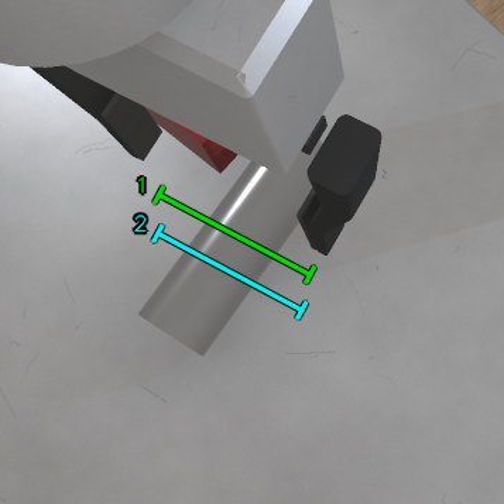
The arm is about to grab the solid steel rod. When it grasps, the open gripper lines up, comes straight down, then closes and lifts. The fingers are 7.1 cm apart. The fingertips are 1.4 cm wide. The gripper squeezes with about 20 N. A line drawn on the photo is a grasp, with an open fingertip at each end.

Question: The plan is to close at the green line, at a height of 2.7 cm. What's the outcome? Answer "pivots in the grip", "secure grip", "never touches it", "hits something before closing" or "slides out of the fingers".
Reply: slides out of the fingers
